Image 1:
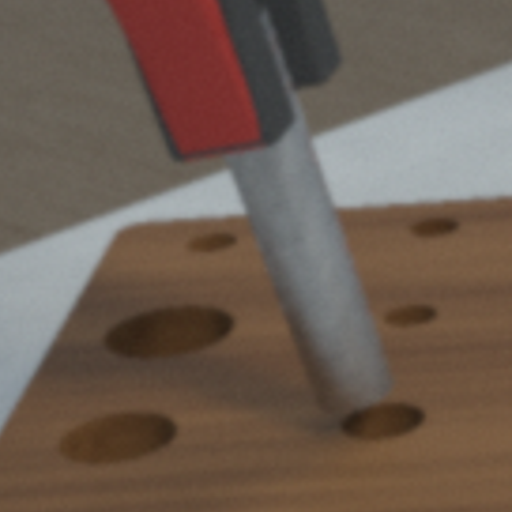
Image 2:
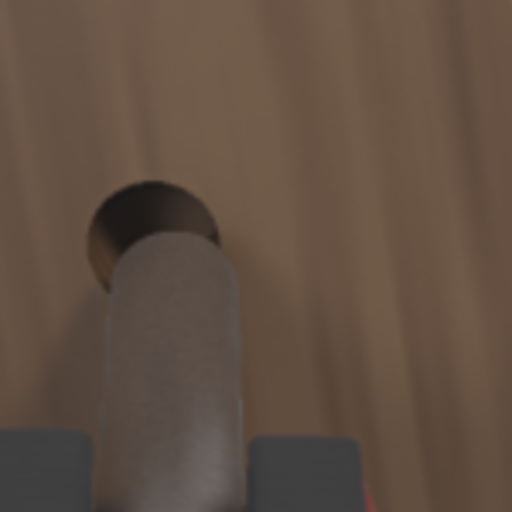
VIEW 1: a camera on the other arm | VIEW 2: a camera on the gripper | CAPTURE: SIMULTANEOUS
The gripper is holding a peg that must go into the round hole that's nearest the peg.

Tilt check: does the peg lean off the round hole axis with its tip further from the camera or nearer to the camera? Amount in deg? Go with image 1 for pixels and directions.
0 degrees
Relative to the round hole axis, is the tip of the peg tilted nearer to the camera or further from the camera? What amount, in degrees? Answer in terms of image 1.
0 degrees
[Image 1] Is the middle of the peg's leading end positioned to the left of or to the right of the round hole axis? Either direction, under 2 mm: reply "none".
left
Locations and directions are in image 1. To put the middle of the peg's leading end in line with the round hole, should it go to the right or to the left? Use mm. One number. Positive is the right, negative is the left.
3.1
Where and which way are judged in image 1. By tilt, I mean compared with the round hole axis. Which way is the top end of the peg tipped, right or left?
It's tipped left.
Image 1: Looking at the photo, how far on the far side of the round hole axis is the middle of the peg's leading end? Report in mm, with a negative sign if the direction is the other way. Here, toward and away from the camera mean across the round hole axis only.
-1.3
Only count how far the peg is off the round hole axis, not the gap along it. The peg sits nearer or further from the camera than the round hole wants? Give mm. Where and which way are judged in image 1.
Nearer, 1.3 mm.
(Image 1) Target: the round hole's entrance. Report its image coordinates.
(382, 421)
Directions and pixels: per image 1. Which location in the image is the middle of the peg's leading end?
(355, 393)
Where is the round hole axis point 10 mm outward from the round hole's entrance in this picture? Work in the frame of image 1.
(372, 354)
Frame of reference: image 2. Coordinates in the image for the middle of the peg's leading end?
(174, 289)
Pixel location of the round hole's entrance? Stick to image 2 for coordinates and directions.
(153, 246)
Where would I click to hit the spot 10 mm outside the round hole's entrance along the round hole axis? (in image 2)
(143, 276)
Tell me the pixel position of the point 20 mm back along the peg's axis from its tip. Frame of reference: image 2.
(171, 396)
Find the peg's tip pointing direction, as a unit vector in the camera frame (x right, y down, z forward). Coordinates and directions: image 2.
[0.00, -0.45, 0.89]
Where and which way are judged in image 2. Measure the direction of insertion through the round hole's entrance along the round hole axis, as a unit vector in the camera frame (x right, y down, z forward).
[0.06, -0.30, 0.95]
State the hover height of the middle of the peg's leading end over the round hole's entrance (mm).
5.3
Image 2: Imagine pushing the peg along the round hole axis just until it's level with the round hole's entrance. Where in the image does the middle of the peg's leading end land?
(179, 273)
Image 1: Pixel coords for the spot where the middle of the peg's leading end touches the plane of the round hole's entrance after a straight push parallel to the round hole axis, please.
(361, 427)
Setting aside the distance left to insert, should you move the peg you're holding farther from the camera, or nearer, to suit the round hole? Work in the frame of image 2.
Nearer
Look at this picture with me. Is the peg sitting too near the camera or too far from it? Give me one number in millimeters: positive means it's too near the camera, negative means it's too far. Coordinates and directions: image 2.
-1.7 mm
